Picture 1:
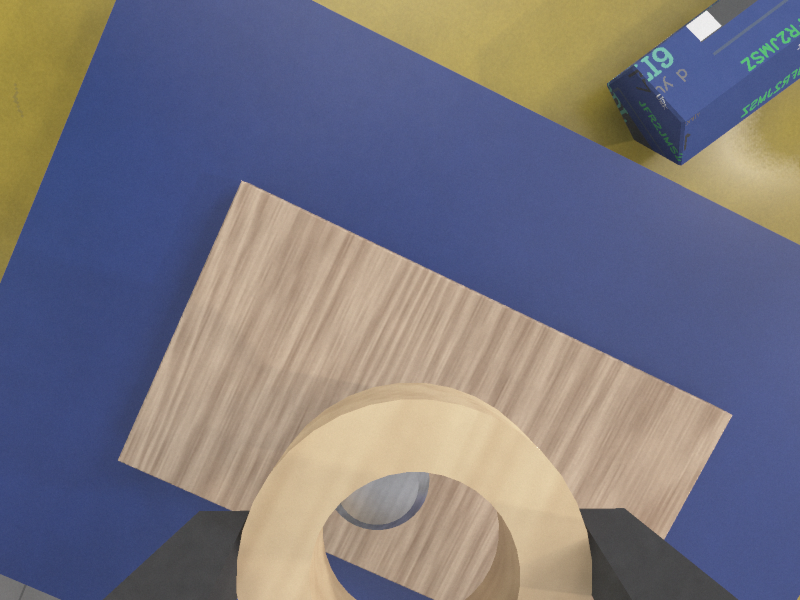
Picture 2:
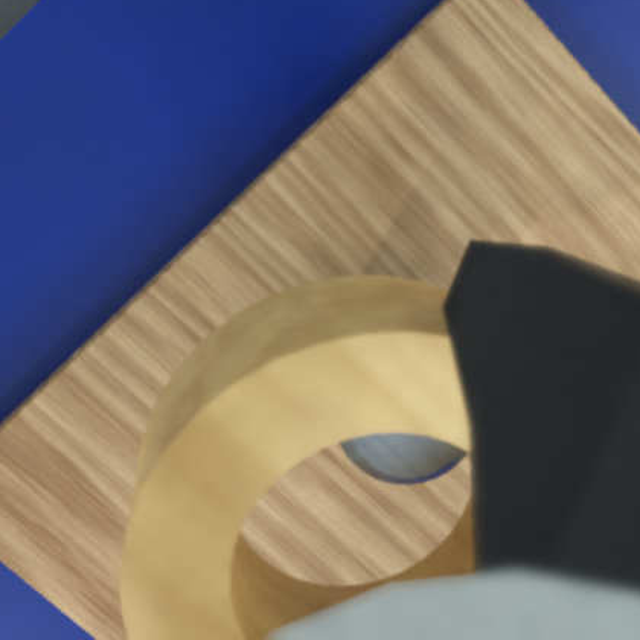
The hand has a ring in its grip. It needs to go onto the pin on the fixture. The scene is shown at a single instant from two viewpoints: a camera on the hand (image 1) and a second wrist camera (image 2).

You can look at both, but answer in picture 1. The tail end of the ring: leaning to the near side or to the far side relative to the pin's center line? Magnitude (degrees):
near side, 6°

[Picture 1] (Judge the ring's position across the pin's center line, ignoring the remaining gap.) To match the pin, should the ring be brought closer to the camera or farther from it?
Closer

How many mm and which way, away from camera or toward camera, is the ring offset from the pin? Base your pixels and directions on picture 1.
5 mm away from the camera.

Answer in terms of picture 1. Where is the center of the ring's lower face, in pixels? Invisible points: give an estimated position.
[411, 530]

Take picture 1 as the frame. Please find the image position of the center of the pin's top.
[377, 485]

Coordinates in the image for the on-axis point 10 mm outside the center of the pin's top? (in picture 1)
[375, 511]

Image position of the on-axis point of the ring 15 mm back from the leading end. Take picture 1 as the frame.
[414, 571]

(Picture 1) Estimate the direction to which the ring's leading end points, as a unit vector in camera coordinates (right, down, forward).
[-0.01, -0.01, 1.00]

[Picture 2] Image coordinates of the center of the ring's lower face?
[354, 475]

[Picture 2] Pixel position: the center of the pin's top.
[410, 424]

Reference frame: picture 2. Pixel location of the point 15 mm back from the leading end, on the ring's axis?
[377, 557]

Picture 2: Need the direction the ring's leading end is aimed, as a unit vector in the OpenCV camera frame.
[-0.17, -0.23, 0.96]

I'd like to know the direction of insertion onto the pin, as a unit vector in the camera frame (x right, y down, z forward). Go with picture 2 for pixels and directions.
[-0.07, -0.19, 0.98]

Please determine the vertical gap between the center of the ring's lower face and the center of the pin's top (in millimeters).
6 mm

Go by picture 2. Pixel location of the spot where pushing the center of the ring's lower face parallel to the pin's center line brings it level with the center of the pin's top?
[352, 451]

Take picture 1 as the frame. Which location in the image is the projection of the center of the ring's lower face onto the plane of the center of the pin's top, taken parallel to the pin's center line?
[410, 514]
